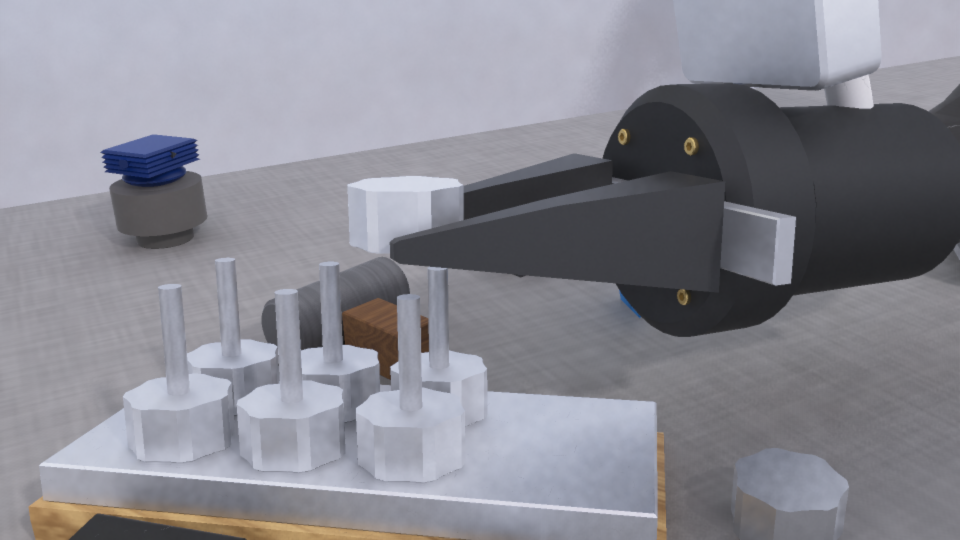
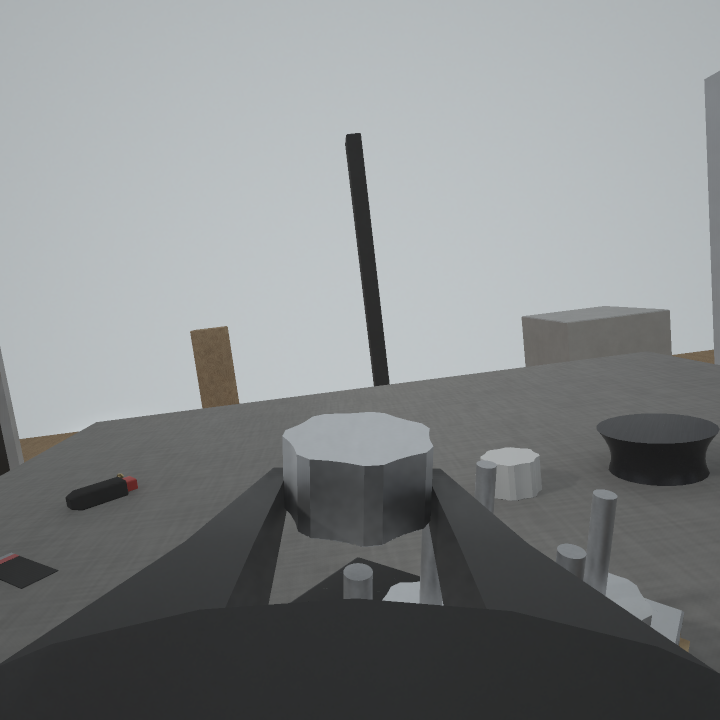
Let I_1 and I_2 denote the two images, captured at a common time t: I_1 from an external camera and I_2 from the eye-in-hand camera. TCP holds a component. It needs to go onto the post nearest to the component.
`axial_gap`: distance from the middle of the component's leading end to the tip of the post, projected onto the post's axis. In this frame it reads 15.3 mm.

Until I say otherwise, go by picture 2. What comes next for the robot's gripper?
It's lined up and straight, so slide it straight on.
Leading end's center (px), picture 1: (407, 242)
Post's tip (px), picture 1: (408, 297)
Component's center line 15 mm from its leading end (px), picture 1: (406, 187)
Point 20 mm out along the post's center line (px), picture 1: (406, 225)
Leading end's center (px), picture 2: (358, 507)
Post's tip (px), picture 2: (358, 571)
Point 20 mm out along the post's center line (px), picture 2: (358, 486)
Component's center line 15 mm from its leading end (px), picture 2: (359, 439)
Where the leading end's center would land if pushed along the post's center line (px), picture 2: (357, 571)
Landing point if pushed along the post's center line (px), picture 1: (408, 297)
